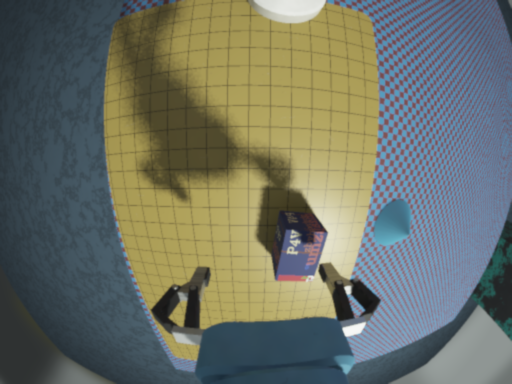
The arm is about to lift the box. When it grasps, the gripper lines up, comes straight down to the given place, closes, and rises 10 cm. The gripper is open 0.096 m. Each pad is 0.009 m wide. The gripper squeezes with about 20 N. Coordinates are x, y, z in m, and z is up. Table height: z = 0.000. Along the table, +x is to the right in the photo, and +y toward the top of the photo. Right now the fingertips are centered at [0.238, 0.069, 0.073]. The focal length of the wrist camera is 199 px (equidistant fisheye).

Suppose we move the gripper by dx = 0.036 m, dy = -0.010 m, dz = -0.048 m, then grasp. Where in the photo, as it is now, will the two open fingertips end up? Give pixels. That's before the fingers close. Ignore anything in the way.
[251, 250] and [334, 246]

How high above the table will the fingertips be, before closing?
0.025 m

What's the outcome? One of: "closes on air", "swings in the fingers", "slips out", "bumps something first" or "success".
success

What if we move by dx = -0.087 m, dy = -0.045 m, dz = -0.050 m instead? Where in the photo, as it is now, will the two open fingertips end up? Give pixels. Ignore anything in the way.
[156, 268] and [229, 273]

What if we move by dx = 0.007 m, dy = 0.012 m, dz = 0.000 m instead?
[216, 260] and [327, 255]

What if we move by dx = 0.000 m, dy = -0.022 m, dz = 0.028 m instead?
[208, 310] and [322, 306]

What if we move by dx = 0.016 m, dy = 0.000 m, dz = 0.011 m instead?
[227, 280] and [339, 273]

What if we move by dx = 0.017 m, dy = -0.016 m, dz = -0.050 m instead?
[234, 254] and [318, 250]

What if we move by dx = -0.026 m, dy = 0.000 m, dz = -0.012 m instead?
[186, 261] and [288, 261]
